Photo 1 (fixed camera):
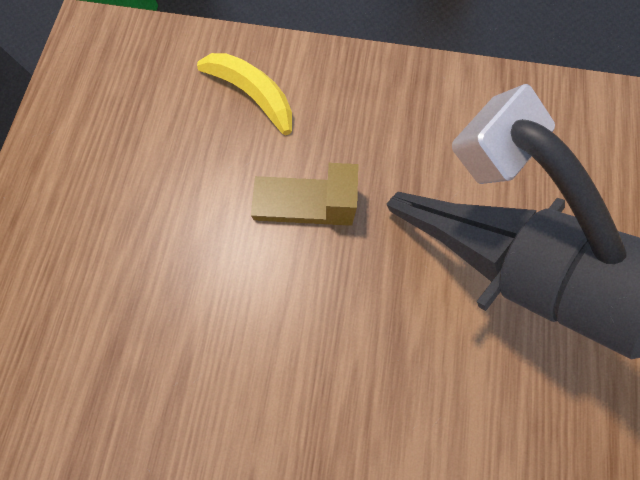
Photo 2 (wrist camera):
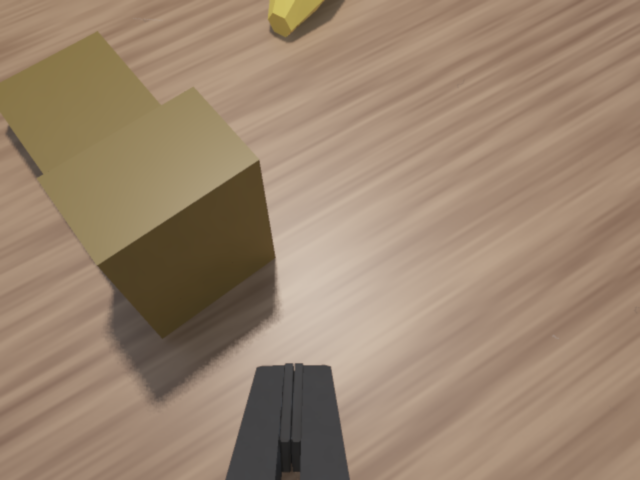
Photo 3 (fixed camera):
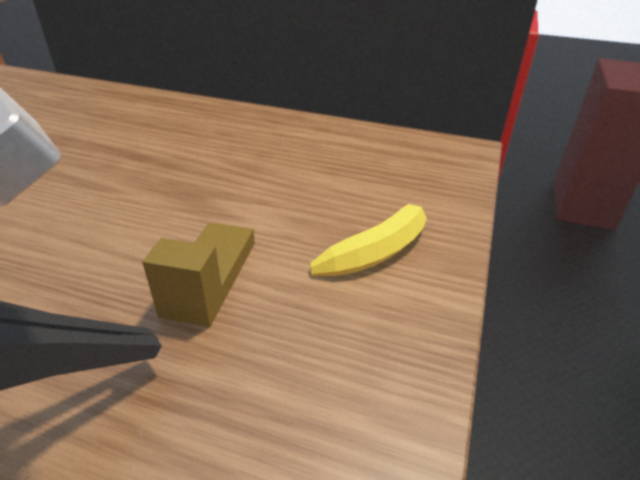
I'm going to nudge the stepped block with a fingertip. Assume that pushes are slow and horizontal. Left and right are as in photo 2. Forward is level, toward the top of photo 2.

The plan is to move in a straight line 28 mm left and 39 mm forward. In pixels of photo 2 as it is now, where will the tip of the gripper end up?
(194, 230)

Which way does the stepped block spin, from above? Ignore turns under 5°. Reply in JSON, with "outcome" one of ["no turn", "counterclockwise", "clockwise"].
{"outcome": "no turn"}
